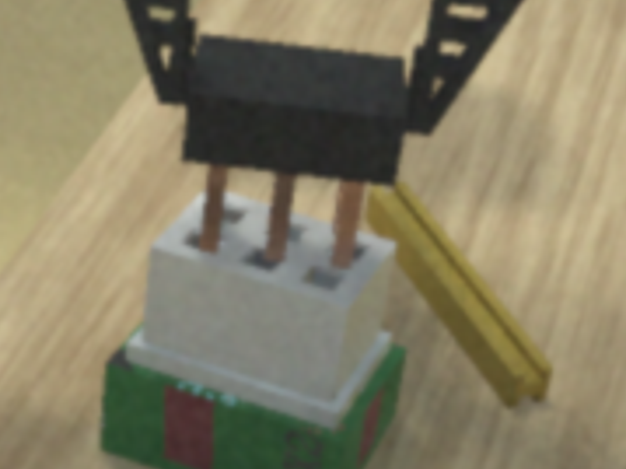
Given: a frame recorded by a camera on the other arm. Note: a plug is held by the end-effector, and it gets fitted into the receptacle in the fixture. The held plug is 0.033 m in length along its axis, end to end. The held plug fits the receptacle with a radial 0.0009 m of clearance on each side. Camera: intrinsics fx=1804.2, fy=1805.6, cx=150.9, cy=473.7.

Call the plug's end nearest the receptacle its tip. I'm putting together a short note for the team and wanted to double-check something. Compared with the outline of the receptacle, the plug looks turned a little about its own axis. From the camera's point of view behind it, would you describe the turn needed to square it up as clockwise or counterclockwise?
Clockwise
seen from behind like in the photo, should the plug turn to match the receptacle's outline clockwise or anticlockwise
clockwise
